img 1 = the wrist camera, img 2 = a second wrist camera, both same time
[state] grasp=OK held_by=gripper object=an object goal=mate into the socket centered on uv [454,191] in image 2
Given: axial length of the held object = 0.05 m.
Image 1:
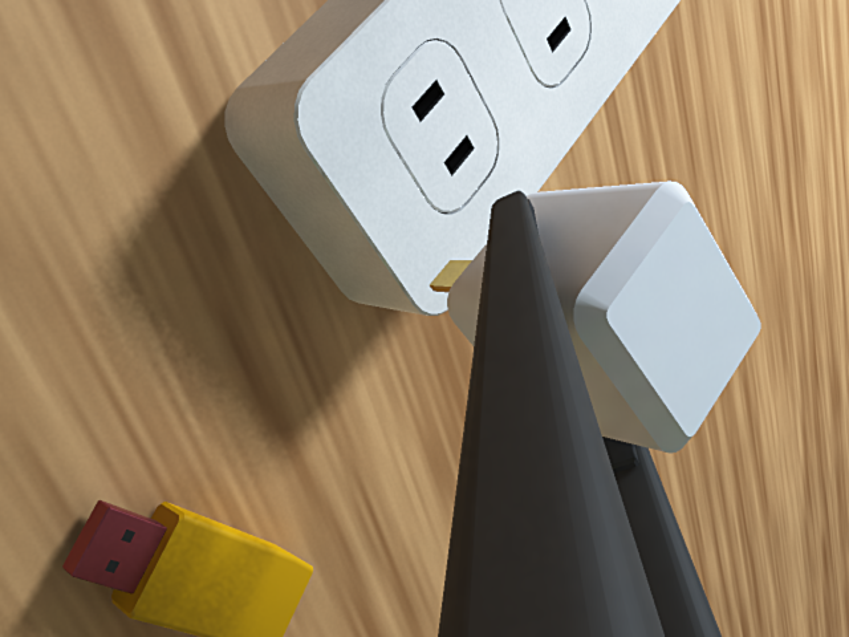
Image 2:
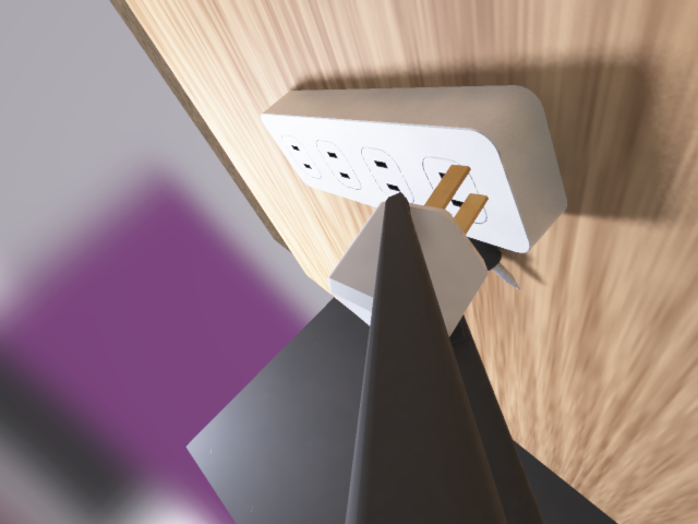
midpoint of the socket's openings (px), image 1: (444, 128)
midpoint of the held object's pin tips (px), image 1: (460, 300)
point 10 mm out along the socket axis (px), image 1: (484, 126)
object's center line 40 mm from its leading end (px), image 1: (632, 316)
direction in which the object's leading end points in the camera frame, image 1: [-0.56, -0.07, 0.83]
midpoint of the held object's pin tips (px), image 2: (471, 180)
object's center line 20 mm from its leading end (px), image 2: (434, 236)
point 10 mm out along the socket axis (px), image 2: (436, 209)
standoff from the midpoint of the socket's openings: 11.3 mm
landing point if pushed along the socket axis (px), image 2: (495, 156)
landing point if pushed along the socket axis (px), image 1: (417, 293)
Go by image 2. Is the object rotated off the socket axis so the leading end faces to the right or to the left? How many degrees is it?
left, 10°
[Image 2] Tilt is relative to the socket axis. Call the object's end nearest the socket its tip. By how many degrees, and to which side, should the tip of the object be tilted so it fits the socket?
10° to the right
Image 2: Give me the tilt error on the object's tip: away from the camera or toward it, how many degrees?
Toward the camera, 3°
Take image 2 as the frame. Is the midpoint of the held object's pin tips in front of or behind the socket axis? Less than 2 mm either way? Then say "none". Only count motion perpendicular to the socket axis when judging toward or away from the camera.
in front
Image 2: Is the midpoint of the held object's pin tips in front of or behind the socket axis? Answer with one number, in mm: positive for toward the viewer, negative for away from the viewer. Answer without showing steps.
31.2
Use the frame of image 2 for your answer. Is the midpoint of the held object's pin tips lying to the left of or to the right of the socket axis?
right
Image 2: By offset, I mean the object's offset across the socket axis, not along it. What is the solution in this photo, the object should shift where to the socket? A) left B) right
A
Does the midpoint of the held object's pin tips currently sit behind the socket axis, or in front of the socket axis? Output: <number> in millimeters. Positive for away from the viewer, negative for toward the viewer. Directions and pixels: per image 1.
-4.6
